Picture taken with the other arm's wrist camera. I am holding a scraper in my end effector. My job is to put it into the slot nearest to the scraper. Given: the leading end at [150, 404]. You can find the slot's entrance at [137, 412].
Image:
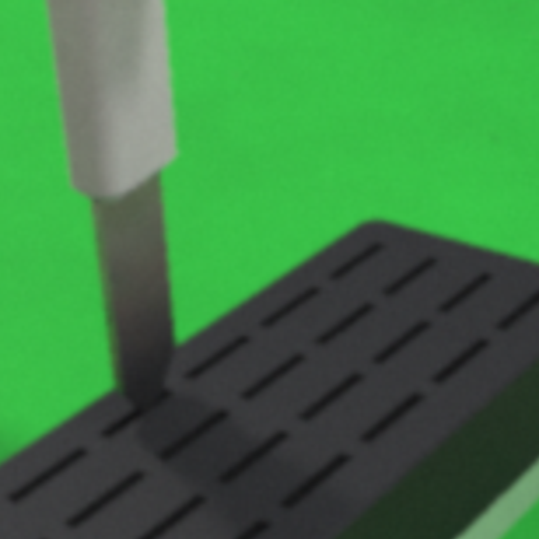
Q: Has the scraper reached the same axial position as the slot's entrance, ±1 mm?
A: Yes
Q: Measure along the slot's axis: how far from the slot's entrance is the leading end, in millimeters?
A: 0 mm
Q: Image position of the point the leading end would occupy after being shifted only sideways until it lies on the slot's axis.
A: [137, 412]
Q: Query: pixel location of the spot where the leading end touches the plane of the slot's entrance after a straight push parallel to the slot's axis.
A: [150, 404]
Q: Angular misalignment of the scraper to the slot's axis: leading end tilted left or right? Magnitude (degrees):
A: 0 deg
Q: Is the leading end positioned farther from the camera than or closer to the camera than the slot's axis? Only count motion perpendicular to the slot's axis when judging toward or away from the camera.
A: Farther
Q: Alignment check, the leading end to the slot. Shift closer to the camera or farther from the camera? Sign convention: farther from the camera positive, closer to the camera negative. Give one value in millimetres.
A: -2
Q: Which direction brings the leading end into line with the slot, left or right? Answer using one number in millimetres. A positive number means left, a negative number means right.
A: 2
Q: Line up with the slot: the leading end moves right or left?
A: Left
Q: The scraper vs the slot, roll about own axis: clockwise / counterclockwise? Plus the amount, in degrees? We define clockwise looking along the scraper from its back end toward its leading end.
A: Counterclockwise, 8 deg
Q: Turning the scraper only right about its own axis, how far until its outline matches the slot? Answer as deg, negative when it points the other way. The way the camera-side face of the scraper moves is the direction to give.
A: -8
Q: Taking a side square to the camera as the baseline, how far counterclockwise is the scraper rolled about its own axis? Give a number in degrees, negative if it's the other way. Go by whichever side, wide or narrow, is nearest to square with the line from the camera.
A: -35
